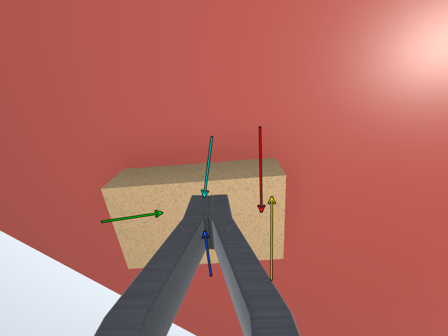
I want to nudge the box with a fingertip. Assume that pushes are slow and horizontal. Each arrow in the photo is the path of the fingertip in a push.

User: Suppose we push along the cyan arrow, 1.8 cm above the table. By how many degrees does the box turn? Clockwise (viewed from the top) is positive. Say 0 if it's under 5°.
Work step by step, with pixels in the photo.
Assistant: The push goes from (211, 137) to (204, 196).
In the photo, it goes mostly down.
The center of mass is at (202, 212).
The push's line passes through the center of mass.
Pushing down, through the center of mass, slides it with almost no turn.
Answer: 0
